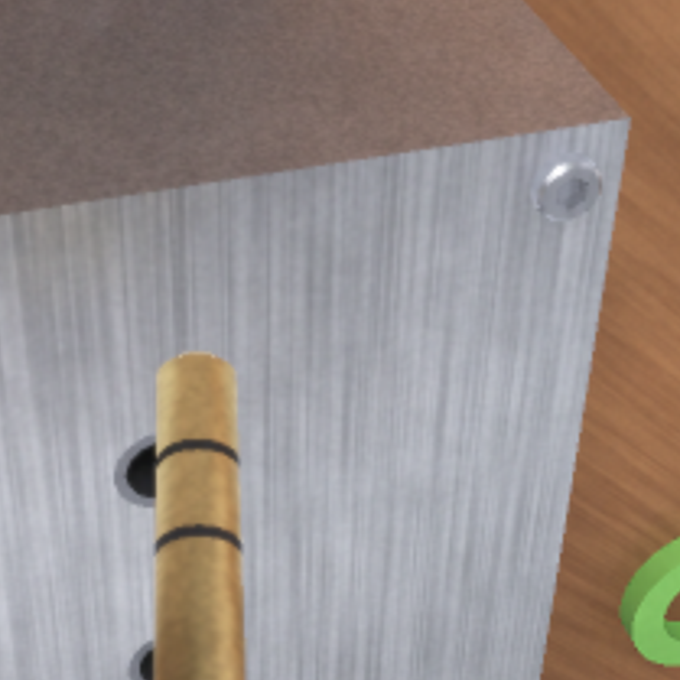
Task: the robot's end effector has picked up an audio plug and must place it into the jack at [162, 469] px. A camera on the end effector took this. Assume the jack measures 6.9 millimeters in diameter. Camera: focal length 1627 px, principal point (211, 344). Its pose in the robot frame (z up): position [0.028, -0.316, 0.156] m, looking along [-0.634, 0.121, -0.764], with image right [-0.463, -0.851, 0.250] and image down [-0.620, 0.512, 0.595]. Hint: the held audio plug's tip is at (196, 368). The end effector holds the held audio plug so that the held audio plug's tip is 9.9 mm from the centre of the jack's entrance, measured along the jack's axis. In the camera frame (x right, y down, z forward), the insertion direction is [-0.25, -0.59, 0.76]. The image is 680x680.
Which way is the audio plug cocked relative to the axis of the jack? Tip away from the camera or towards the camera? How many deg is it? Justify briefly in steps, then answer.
If it were straight, the audio plug would be seen about 41° from end-on
It's seen about 52° from end-on
Its tail end leans 52 - 41 = 11° away from the camera, so its tip points towards the camera
=> Towards, 11°
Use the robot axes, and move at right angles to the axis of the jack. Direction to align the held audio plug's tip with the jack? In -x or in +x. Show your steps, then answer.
Move right ≈ -5.6 mm, along [-0.24, -0.97, 0.00]
Move away from the camera ≈ 18.5 mm, along [-0.97, 0.24, 0.00]
x: -5.6 × -0.24 + 18.5 × -0.97 = -16.6 mm
=> -x
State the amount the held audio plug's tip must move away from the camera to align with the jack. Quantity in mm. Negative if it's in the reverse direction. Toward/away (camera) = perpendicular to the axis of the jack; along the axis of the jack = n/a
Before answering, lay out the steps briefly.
Tip at (196, 368), jack at (162, 469)
Gap along the axis ≈ 9.9 mm
Pushed straight in, it lands at (167, 297)
Its miss has a component of 159.9 px towards the camera
Scale that way ≈ 8.63 px/mm
Offset = 159.9 / 8.63 = 18.5 mm
=> 18.5
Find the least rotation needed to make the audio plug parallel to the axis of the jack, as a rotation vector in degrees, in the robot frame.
[18, 6, 0]
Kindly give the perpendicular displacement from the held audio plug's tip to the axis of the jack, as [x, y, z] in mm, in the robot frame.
[-16.6, 9.9, 0.0]
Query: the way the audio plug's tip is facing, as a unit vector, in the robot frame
[0.10, -0.31, -0.94]
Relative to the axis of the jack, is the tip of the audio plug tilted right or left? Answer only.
Right
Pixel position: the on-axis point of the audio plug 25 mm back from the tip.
(199, 652)
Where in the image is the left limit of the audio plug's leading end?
(169, 372)
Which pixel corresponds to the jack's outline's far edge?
(172, 494)
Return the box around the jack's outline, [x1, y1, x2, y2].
[125, 440, 199, 497]
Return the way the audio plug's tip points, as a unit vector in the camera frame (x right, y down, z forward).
[-0.02, -0.78, 0.62]
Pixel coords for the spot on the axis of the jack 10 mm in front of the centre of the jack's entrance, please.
(189, 545)
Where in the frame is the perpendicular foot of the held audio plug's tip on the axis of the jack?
(188, 544)
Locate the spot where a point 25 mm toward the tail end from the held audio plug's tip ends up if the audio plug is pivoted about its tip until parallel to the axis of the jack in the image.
(285, 592)
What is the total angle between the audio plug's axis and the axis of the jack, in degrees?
19°
